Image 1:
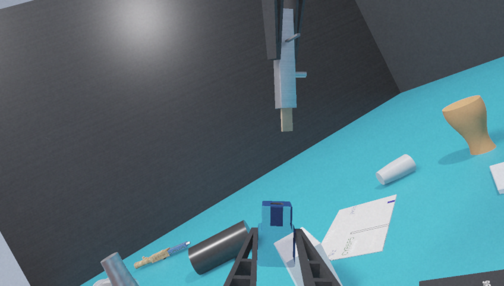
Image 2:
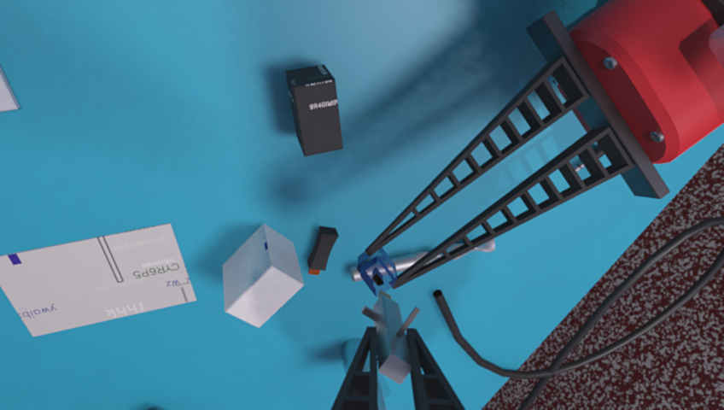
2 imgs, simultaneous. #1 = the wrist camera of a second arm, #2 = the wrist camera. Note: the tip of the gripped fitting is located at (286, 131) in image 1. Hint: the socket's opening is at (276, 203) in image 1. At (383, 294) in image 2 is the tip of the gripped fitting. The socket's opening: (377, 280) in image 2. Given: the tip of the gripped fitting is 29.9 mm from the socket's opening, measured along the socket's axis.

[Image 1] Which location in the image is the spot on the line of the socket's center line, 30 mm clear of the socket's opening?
(278, 130)

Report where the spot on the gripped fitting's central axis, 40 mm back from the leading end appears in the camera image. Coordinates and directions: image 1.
(282, 27)

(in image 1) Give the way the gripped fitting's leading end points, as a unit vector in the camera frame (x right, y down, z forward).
[0.04, 1.00, 0.06]

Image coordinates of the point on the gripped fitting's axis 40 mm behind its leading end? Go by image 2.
(393, 356)

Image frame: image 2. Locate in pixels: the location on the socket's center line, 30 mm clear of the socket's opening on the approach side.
(379, 308)

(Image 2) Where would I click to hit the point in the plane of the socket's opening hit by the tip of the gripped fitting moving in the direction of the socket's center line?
(381, 268)

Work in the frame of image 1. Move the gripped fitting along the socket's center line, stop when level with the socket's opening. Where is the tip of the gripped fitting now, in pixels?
(285, 206)

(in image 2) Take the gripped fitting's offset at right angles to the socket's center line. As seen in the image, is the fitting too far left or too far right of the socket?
Too far right

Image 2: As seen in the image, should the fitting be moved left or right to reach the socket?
Left

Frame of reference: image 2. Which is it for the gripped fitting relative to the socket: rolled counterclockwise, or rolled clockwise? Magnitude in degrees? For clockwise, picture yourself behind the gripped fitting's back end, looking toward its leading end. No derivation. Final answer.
Counterclockwise, 21 degrees

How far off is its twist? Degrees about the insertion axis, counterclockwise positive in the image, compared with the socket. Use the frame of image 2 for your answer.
+21

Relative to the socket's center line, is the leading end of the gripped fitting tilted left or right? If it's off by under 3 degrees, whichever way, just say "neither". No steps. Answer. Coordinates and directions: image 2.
neither

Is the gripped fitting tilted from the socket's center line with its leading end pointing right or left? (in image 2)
Left

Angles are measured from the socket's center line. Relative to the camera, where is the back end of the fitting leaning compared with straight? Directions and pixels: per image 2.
Away from the camera

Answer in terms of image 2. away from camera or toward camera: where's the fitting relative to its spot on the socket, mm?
toward camera, 4.9 mm

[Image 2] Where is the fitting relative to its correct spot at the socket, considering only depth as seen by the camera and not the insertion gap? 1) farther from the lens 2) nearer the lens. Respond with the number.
2

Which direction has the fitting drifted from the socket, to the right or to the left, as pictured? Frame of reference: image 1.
It has drifted to the right.
